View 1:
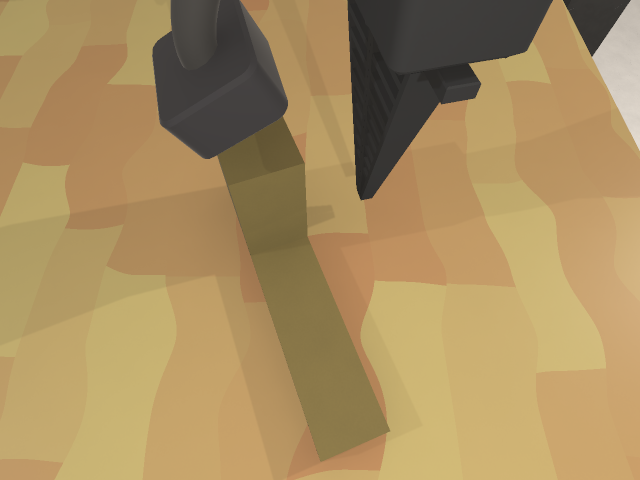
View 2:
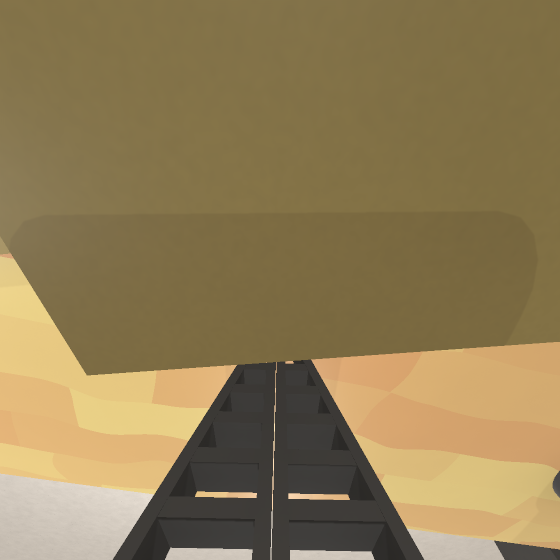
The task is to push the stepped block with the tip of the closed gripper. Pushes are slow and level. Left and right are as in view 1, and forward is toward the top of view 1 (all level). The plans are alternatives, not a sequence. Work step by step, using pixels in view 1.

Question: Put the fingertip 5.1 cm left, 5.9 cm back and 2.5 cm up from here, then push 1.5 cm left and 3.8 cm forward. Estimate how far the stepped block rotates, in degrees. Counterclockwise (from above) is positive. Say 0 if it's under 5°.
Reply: Center of mass: (270, 213)
Path: (265, 265) to (240, 197)
Looking along the push, its line passes 1.2 cm left of the center of mass.
Pushing on the left turns it clockwise.
Answer: -14

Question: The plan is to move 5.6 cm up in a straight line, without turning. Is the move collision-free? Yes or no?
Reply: Path of the gripper's tip: (364, 193) to (376, 123)
Height above the table: 1.2 cm to 6.8 cm
Nothing is in the way.
Answer: Yes
